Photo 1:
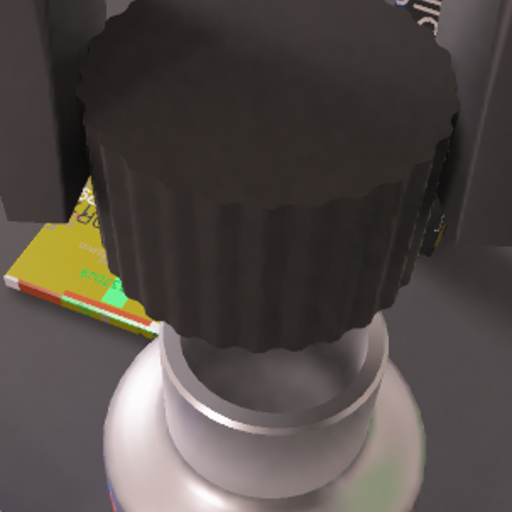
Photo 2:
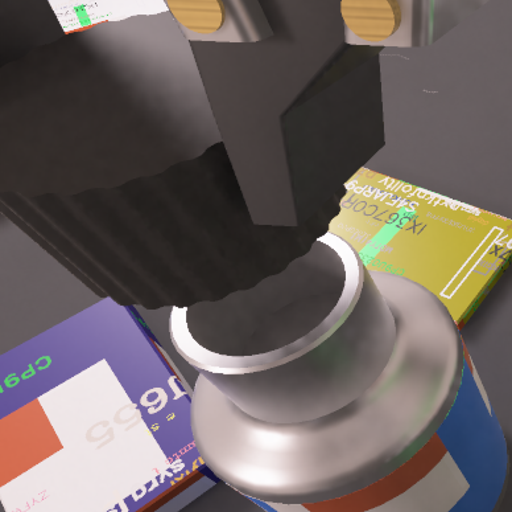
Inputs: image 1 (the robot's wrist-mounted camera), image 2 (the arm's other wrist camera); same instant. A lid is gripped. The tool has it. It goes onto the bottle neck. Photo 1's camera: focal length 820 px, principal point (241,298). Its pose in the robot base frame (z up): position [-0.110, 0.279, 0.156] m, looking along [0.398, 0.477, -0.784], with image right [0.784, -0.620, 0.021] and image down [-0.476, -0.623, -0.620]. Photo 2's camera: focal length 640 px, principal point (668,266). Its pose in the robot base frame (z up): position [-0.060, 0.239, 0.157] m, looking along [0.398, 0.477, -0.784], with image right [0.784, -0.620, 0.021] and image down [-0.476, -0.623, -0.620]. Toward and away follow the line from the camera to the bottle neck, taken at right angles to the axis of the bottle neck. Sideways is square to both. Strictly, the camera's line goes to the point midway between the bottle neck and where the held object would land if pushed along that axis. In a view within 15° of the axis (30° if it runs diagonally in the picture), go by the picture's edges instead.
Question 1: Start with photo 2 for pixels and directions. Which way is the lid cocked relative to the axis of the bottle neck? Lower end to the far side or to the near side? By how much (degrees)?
0°
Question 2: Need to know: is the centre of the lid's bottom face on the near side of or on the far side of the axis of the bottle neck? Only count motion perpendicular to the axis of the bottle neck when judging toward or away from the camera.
Far side
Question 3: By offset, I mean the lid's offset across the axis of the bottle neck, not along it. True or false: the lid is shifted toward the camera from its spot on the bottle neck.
False
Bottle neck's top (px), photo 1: (274,330)
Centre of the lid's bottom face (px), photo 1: (260,222)
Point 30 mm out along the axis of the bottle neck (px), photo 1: (291,133)
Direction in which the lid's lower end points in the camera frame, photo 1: [-0.02, 0.62, 0.78]
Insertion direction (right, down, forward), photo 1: [-0.02, 0.62, 0.78]
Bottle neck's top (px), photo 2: (268,292)
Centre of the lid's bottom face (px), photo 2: (216,207)
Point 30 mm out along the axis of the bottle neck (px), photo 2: (145,137)
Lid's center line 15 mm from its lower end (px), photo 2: (150,120)
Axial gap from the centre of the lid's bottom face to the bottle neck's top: 14.1 mm
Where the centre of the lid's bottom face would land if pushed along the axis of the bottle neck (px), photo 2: (265,270)
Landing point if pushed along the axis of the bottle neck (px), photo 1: (256,302)
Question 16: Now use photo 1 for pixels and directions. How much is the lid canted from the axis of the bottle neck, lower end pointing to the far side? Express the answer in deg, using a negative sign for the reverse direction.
0
